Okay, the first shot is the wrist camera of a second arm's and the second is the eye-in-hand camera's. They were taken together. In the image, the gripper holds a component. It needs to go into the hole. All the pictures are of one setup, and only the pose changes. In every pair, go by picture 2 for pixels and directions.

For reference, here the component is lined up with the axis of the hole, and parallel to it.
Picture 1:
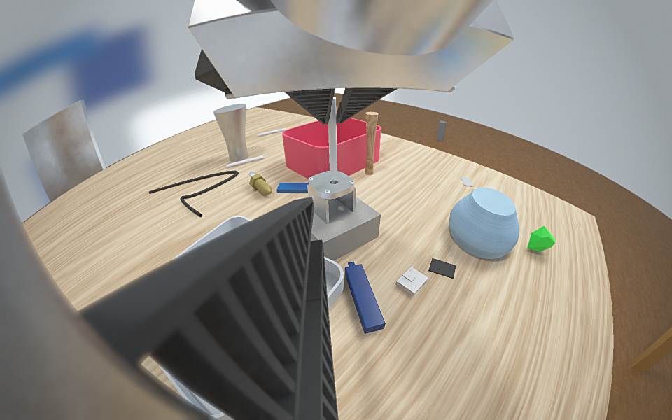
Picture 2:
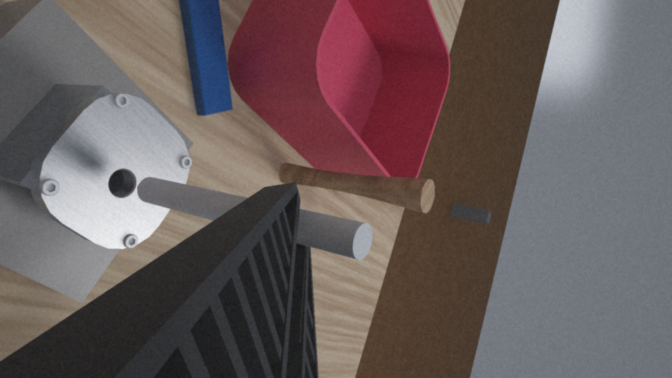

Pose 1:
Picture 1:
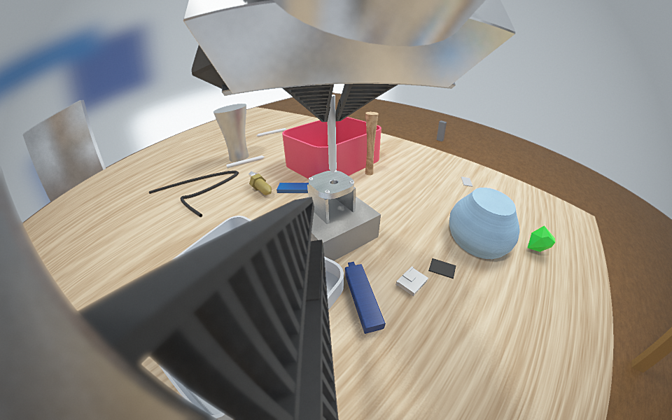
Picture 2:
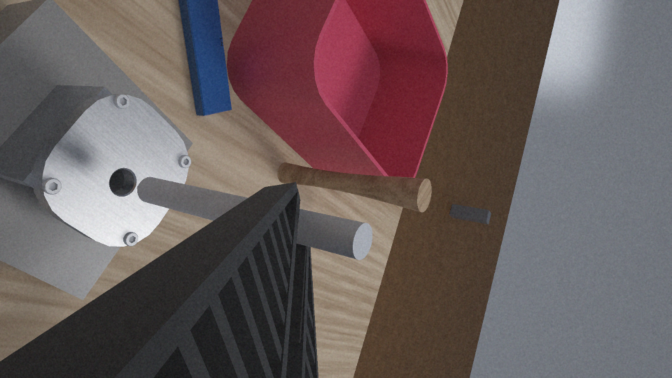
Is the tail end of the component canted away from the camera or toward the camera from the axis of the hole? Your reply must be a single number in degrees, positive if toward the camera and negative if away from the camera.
0
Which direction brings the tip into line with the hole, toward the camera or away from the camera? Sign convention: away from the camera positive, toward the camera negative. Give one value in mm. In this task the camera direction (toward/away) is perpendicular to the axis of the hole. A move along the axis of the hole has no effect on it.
1.6
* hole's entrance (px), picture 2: [123, 182]
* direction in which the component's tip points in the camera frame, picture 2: [-0.82, -0.14, 0.55]

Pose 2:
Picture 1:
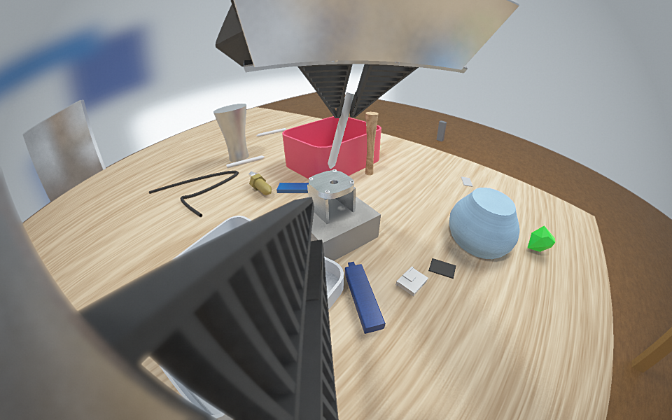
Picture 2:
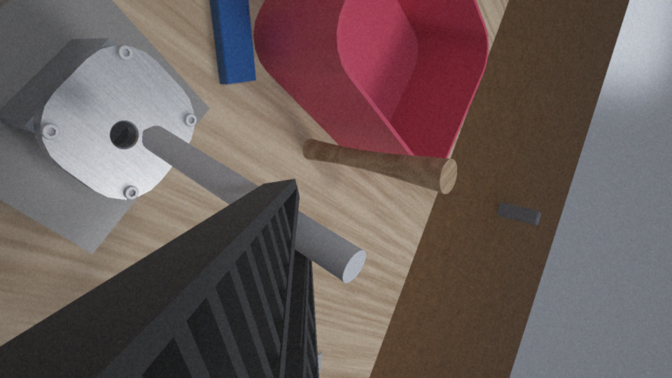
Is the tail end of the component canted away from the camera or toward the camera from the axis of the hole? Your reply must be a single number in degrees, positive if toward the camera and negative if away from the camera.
-8
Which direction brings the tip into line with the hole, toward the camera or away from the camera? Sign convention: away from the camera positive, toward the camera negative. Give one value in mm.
1.8
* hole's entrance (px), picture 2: [124, 135]
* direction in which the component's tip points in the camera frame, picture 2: [-0.76, -0.42, 0.50]

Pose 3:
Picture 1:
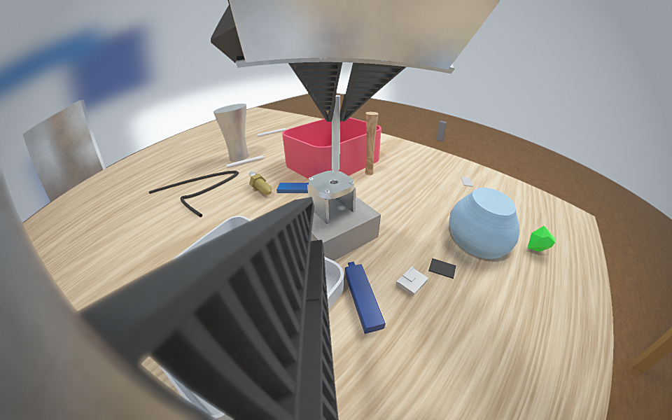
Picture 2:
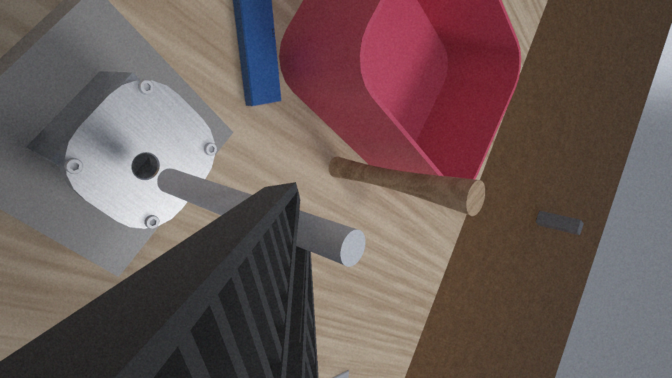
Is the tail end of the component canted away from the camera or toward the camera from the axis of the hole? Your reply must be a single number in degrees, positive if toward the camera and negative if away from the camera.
-3
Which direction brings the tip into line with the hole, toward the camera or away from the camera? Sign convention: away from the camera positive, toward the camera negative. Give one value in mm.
-1.2
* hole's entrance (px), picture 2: [145, 166]
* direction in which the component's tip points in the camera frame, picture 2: [-0.74, -0.20, 0.65]

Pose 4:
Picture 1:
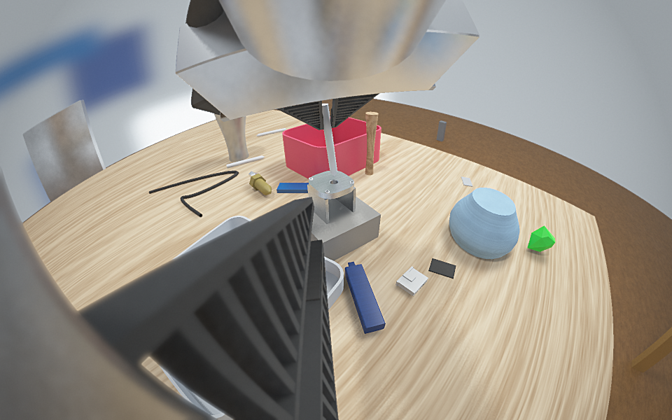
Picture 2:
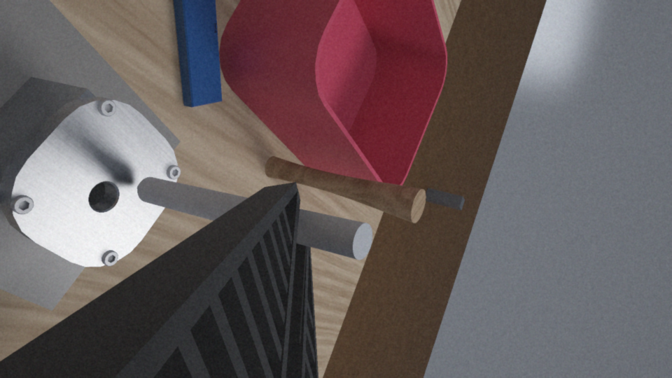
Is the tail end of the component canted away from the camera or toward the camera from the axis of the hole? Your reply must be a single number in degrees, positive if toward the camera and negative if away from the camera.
5
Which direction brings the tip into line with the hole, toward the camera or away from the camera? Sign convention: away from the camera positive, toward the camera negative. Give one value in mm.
-7.3
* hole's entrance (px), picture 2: [104, 197]
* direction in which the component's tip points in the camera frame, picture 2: [-0.82, -0.14, 0.55]
